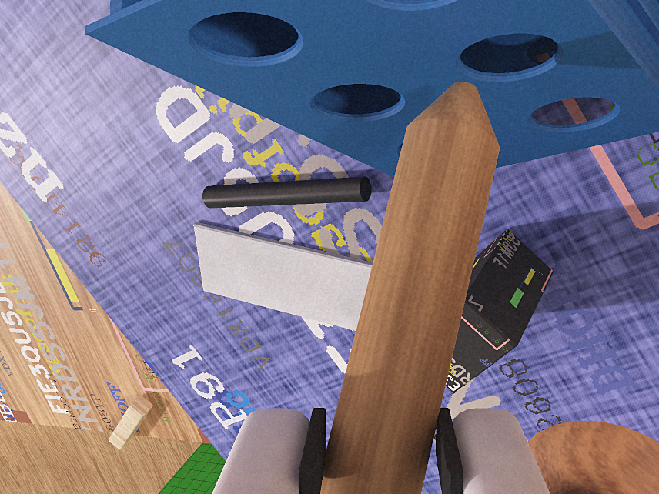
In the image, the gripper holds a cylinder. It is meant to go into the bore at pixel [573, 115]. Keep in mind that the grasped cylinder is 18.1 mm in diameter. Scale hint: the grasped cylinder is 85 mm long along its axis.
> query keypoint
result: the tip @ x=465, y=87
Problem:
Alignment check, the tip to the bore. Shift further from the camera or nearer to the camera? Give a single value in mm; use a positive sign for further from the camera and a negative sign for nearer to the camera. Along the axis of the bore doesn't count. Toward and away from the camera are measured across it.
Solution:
34.1

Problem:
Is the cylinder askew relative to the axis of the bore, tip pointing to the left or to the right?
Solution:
right

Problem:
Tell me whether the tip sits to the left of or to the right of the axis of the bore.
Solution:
left

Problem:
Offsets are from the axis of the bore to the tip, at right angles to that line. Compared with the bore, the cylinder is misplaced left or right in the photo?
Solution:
Left

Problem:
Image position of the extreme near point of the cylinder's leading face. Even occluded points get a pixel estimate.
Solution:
x=464, y=81

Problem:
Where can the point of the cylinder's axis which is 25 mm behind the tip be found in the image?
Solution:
x=435, y=210

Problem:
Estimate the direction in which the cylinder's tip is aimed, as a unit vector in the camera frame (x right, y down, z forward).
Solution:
[0.24, -0.96, 0.16]

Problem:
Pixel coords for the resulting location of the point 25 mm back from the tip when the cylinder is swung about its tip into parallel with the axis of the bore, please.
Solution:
x=472, y=213

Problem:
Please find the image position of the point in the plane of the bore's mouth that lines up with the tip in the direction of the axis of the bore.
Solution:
x=463, y=61
